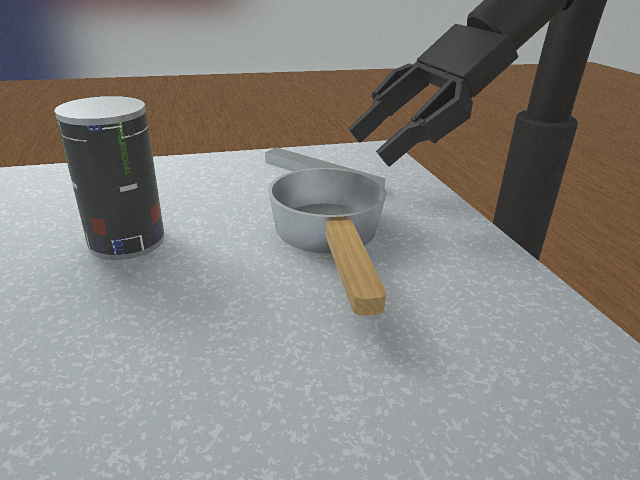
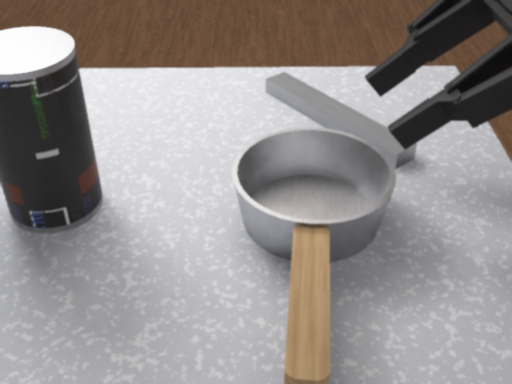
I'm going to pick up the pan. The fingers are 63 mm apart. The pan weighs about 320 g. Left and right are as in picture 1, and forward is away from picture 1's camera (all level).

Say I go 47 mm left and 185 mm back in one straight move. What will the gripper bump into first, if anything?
Nothing
